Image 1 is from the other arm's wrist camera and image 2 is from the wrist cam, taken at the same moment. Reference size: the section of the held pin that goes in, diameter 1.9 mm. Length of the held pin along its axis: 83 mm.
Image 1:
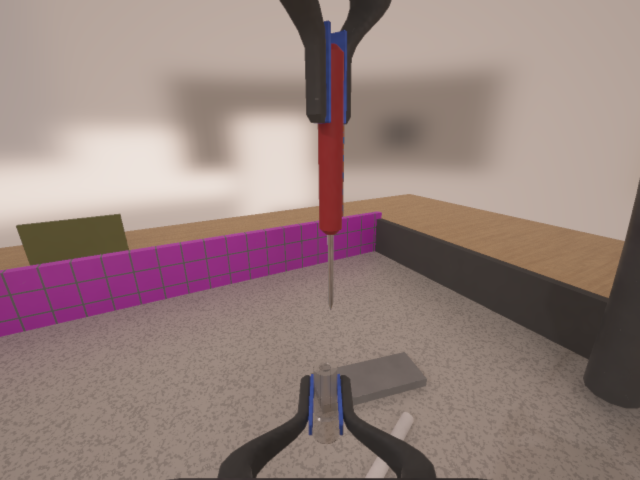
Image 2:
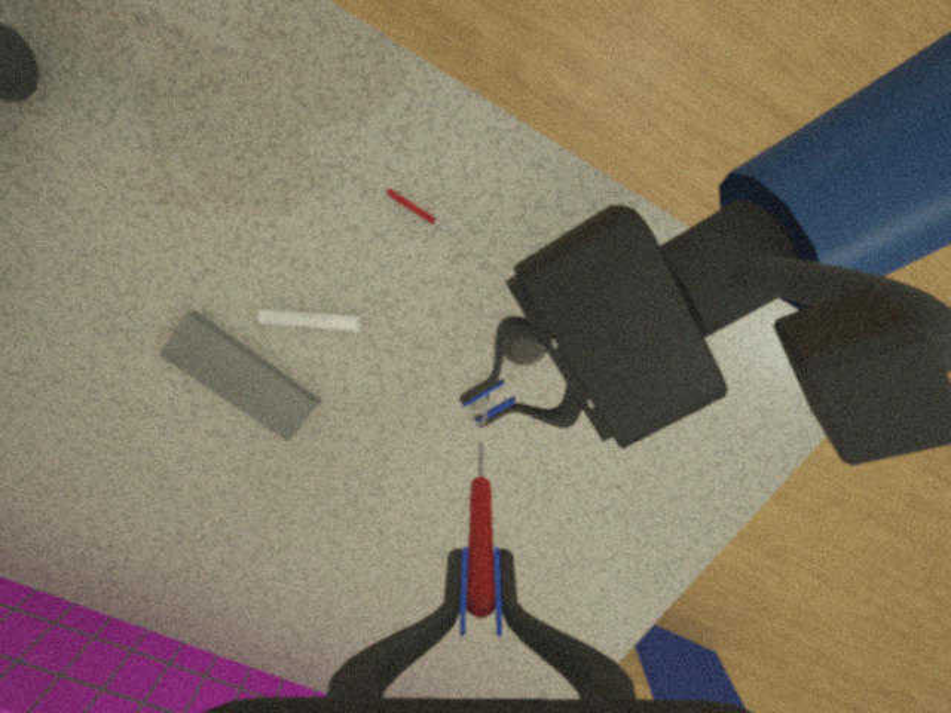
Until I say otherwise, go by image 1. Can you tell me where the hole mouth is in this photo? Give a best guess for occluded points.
[325, 366]

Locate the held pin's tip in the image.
[330, 310]

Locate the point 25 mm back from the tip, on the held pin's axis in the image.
[330, 244]

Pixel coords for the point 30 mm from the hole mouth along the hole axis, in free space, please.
[324, 300]

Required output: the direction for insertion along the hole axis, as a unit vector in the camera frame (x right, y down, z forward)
[0.01, 0.95, 0.32]

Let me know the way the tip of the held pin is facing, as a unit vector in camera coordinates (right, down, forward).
[0.01, 0.95, 0.32]

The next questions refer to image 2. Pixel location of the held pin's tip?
[480, 441]

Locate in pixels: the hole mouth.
[477, 417]

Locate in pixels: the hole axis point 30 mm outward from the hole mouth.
[477, 450]

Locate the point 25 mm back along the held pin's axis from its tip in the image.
[480, 475]

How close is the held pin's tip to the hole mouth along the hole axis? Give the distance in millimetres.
28.0 mm

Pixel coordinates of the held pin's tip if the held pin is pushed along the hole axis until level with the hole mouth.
[480, 411]

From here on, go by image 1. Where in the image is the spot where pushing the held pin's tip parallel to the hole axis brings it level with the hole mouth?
[330, 372]

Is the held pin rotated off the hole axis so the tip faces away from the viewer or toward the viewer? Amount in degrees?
0.0°

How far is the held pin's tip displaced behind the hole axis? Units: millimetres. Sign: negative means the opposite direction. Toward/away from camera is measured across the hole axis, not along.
-3.1

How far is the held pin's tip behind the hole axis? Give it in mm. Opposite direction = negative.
-3.1
